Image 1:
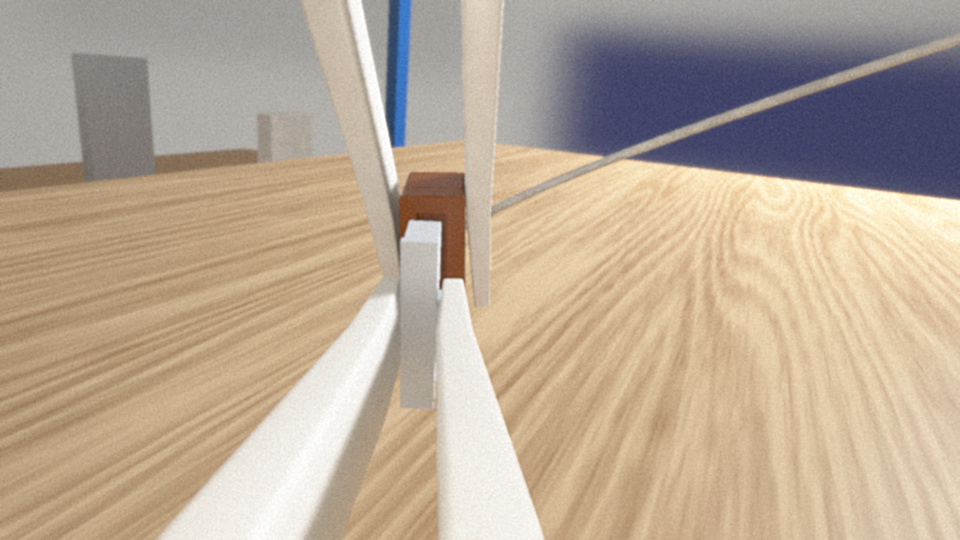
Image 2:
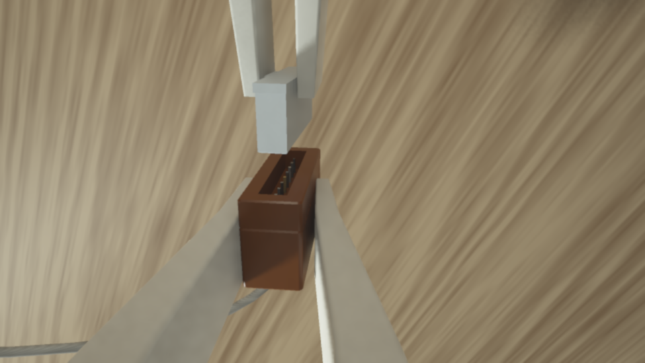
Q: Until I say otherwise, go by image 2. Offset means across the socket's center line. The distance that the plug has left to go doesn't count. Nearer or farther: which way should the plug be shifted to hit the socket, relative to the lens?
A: Farther

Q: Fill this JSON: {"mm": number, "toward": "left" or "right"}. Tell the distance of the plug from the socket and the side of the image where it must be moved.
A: {"mm": 1.0, "toward": "left"}
